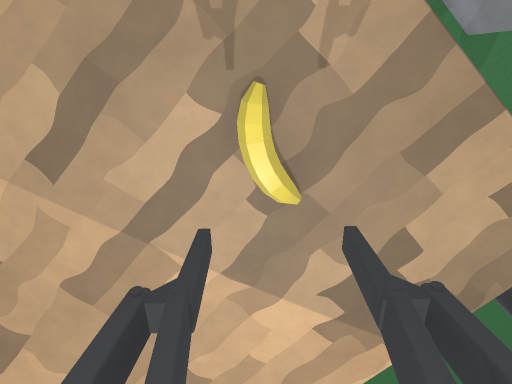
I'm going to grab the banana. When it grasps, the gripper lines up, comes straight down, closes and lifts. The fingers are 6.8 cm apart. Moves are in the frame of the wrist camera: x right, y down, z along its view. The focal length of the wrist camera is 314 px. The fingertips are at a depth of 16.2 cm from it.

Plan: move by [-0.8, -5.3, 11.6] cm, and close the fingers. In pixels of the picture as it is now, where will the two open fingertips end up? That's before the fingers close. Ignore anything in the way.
[221, 160] and [297, 159]

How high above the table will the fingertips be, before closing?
3.0 cm

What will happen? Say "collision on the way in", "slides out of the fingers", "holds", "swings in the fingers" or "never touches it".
never touches it
